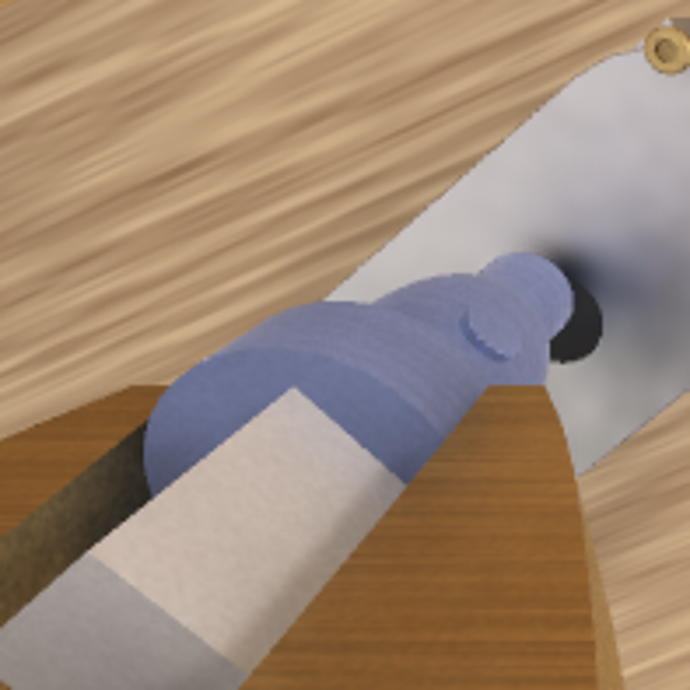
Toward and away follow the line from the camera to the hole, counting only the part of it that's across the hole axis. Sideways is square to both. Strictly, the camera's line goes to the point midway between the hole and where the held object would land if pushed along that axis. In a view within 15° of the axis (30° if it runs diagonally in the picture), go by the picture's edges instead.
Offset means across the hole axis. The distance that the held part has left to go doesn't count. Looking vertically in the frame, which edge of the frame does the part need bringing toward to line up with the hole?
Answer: The bottom edge

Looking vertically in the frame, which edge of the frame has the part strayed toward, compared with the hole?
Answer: The top edge

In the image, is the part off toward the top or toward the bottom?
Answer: Top

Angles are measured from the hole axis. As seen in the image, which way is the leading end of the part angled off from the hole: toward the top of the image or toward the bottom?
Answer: top

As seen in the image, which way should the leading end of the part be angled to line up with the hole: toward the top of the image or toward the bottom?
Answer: bottom

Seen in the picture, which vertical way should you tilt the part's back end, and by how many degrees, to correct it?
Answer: Up, 7°
